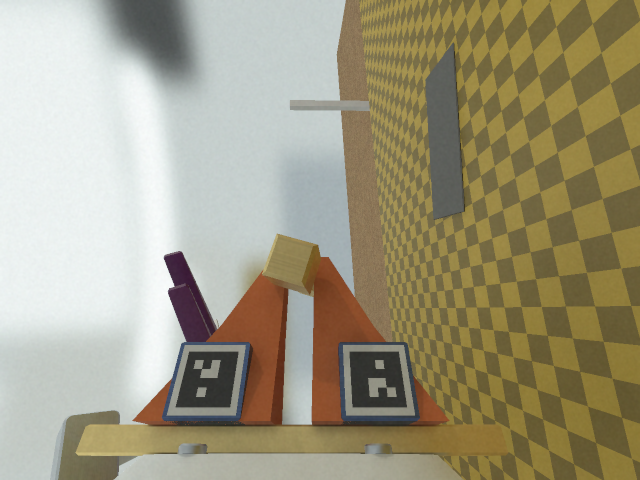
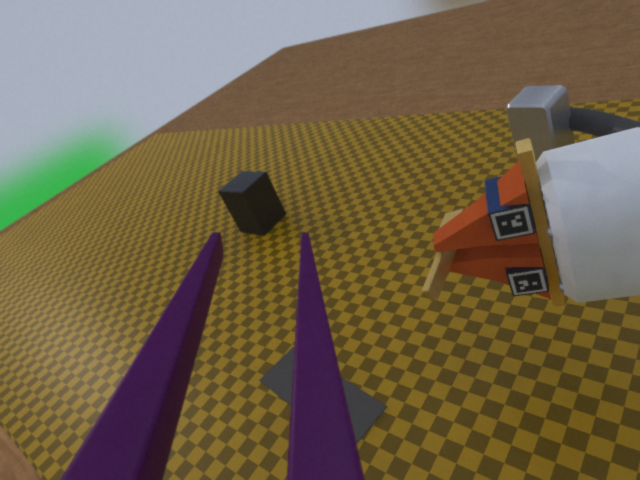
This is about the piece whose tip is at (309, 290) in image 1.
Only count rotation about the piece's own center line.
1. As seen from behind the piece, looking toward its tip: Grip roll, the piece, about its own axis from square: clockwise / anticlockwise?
clockwise

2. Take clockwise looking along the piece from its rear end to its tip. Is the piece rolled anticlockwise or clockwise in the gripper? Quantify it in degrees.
clockwise, 17°

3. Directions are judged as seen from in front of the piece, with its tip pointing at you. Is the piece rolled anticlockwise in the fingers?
yes
